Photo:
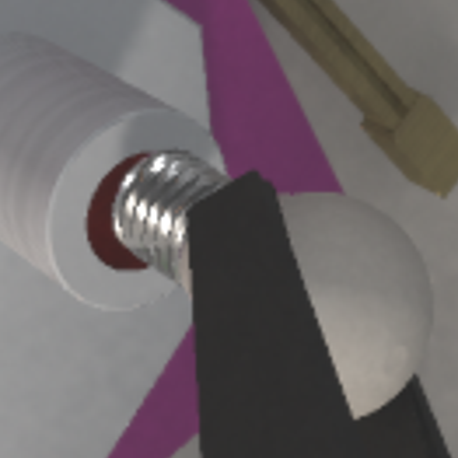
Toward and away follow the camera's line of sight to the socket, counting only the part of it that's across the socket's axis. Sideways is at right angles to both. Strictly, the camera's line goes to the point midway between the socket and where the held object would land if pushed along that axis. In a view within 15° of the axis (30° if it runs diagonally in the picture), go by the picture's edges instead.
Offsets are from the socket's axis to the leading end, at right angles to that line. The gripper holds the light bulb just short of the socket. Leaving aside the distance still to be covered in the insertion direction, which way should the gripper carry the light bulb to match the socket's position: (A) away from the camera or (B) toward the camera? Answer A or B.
A
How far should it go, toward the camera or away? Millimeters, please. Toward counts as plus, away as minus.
-1.2 mm
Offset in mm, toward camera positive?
1.2 mm
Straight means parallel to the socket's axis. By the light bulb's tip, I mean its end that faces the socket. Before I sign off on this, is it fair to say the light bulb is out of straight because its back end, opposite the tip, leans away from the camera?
Yes
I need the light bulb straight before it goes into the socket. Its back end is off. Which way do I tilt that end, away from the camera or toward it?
Toward the camera.
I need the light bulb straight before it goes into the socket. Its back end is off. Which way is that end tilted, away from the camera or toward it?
Away from the camera.
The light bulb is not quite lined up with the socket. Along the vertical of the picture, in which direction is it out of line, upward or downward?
Upward
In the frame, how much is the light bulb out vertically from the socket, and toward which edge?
2.0 mm, toward the top edge
